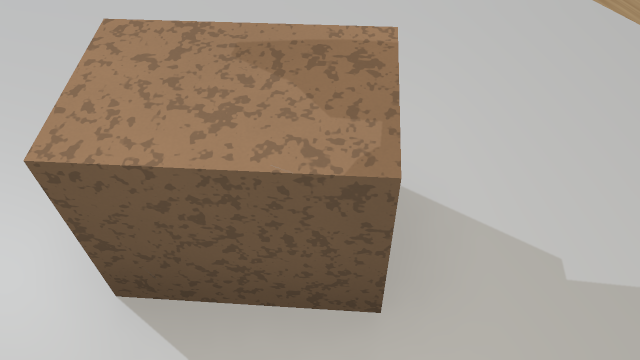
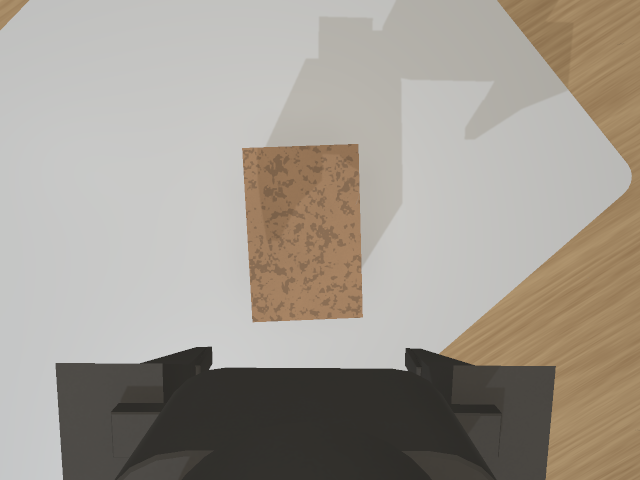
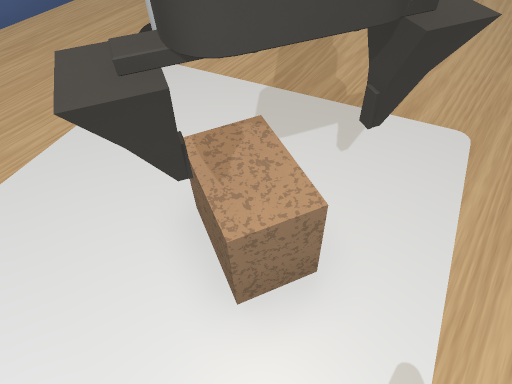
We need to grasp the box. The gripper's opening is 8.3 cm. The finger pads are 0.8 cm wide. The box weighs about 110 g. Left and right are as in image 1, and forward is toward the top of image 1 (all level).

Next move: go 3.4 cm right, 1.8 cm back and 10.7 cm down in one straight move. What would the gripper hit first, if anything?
The box
